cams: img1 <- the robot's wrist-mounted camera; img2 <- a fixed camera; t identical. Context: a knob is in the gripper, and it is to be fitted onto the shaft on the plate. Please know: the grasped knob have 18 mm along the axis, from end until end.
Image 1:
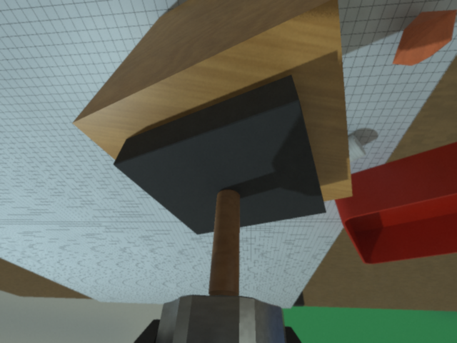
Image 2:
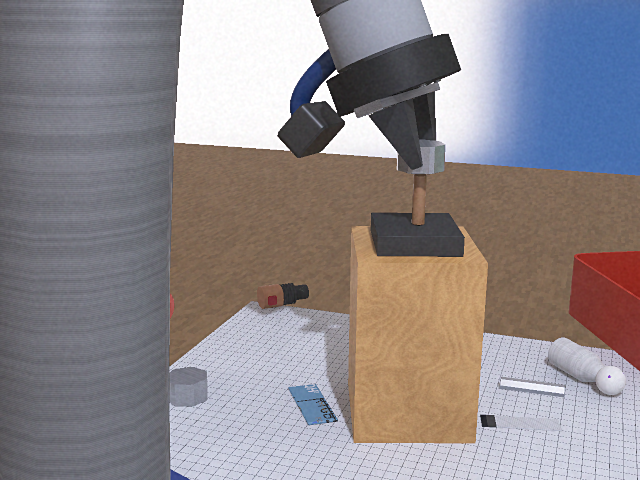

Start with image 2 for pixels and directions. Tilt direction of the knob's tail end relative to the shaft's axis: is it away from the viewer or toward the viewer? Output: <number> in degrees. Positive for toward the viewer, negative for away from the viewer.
0
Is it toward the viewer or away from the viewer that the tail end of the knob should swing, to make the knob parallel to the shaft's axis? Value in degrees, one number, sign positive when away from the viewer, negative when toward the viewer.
0
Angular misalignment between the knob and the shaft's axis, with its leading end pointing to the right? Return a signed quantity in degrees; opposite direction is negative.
0
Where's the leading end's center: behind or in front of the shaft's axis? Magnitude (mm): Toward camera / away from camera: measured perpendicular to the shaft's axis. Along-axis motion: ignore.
0.0 mm
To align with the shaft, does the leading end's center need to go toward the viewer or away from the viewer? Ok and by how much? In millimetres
0.0 mm
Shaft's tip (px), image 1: (223, 297)
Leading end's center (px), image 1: (223, 308)
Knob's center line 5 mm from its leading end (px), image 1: (221, 331)
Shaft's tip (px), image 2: (420, 173)
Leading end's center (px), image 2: (420, 169)
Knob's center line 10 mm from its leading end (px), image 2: (420, 154)
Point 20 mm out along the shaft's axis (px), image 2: (421, 143)
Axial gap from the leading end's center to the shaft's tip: 2.6 mm
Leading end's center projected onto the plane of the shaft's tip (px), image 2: (420, 173)
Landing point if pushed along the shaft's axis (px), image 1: (223, 297)
